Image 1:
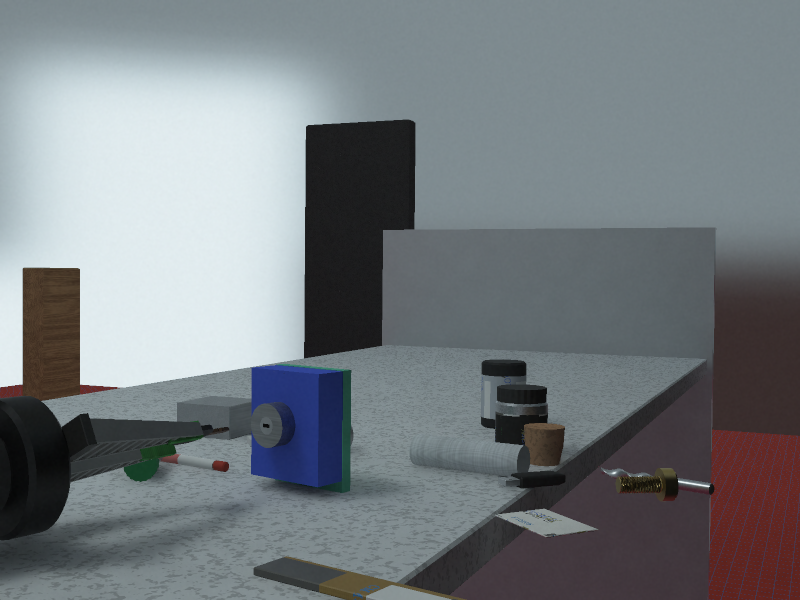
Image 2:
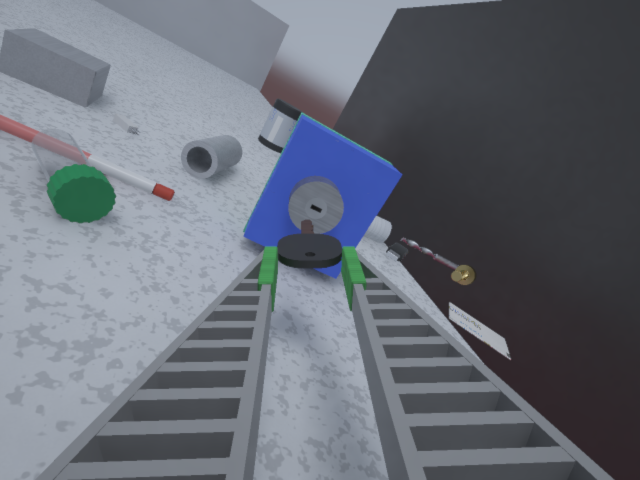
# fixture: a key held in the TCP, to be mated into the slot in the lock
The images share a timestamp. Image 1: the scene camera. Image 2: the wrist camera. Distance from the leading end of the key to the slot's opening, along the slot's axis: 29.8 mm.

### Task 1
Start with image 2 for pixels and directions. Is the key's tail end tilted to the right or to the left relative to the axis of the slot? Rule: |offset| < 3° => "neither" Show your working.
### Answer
Tip at (307, 221)
30 mm back along its center line: (309, 248)
If it were straight, that would be at (309, 248)
The difference has a component of 0.0 px to the left
At about 2.47 px/mm, that's 0.0 / 2.47 = 0.0 mm
Its tail end leans asin(0.0 / 30) = 0° that way
Answer: neither
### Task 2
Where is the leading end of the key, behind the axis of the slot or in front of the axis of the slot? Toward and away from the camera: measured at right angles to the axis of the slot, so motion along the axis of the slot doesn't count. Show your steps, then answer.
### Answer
Image 2: tip at (307, 221), slot at (316, 208)
Image 1: tip at (228, 429), slot at (266, 425)
Let g be the gap along the axis, d the offset away from image 2's camera, and s the offset to the right in image 2
s ≈ -5.0 mm
In image 2 it looks 5.6 mm out along the axis: 0.33 g + 0.94 d + 0.04 s = 5.6
In image 1 it looks 25.8 mm out along the axis: 0.72 g - 0.25 d - 0.65 s = 25.8
Solving: g = 29.8 mm, d = -4.3 mm
Answer: In front
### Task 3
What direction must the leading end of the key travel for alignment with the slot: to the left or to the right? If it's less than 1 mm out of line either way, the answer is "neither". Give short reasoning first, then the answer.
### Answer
Tip at (307, 221), slot at (316, 208)
Gap along the axis ≈ 29.8 mm
Pushed straight in, it lands at (306, 202)
Its miss has a component of 9.0 px to the left
Scale that way ≈ 1.79 px/mm
Offset = 9.0 / 1.79 = 5.0 mm
Answer: Right
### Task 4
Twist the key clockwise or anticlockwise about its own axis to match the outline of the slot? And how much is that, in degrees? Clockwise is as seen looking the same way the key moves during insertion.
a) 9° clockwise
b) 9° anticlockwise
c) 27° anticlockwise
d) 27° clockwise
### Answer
d
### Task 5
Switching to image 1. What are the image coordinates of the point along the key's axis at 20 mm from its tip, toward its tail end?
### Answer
(205, 432)
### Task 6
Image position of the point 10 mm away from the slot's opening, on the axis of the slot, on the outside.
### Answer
(256, 427)
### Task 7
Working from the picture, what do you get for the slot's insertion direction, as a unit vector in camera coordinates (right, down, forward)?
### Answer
[0.61, -0.02, 0.79]
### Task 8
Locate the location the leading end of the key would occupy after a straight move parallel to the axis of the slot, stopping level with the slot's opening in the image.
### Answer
(259, 423)
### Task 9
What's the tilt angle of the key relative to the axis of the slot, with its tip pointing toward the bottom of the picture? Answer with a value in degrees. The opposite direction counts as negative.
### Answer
0
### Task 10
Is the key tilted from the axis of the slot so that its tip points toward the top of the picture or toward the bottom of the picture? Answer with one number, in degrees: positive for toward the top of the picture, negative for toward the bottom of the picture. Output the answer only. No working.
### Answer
0
